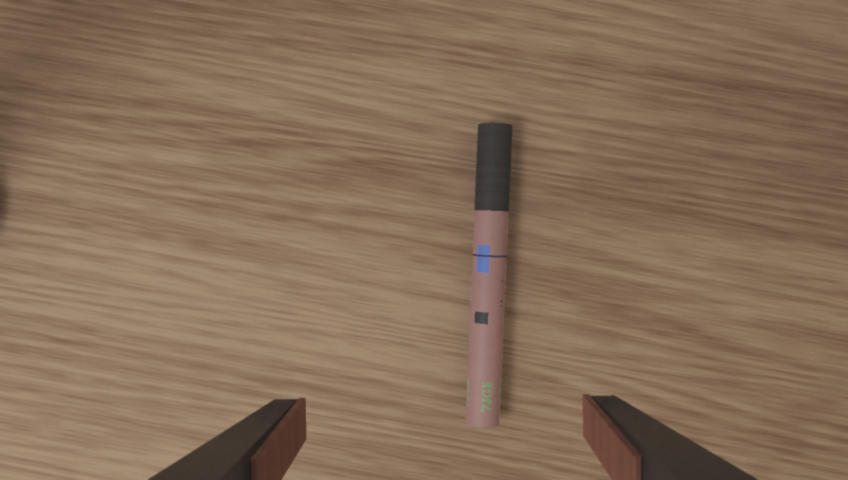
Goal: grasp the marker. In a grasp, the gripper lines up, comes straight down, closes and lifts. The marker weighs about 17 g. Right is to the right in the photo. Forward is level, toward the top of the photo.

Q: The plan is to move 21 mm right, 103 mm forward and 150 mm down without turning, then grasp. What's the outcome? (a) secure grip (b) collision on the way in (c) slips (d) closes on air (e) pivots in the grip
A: d

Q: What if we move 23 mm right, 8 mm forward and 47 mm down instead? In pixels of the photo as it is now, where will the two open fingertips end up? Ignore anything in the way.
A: (410, 347) and (624, 344)

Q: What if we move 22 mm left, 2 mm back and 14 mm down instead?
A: (236, 407) and (488, 404)
